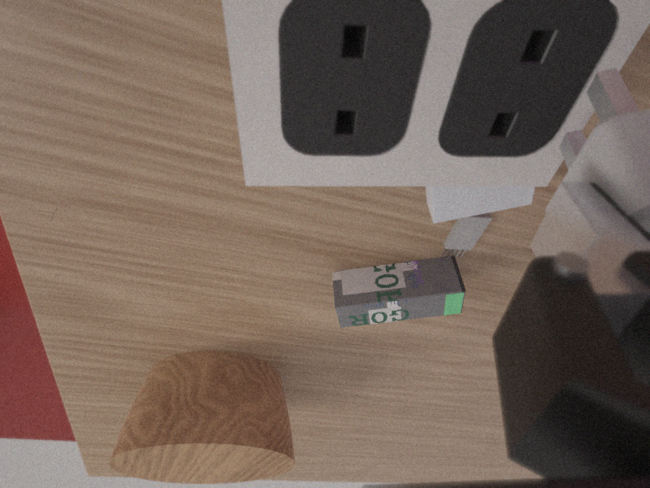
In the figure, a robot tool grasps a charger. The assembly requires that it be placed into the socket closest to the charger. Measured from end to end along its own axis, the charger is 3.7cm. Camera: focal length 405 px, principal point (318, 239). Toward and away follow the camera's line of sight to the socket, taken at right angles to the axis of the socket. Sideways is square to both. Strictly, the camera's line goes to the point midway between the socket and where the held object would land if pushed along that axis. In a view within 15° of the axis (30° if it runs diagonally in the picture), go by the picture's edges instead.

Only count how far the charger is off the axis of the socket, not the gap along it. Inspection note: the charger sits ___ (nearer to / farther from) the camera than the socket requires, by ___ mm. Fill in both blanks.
Farther from, 10.6 mm
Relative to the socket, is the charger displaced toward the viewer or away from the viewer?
Away from the viewer
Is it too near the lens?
No
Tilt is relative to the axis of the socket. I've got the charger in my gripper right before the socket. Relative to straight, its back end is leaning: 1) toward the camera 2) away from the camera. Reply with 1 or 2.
2
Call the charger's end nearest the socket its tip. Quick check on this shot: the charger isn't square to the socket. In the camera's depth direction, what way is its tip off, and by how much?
Toward the camera, 14°
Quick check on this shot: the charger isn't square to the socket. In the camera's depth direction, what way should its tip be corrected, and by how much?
Away from the camera, 14°
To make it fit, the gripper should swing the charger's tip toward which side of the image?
Left
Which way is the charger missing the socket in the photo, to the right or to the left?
It's missing it to the right.
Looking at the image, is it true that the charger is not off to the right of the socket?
No
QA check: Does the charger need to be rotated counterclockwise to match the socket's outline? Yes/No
No
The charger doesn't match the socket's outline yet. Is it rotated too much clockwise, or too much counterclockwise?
It's rotated too much counterclockwise.
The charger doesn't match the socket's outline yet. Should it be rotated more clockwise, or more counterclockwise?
It should be rotated more clockwise.
